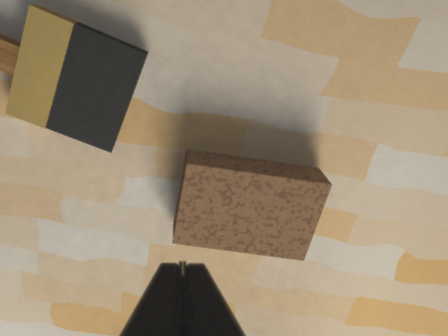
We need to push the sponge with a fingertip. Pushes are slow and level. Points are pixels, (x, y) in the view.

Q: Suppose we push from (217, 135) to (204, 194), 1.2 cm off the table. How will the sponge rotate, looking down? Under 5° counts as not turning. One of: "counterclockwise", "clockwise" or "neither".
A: counterclockwise
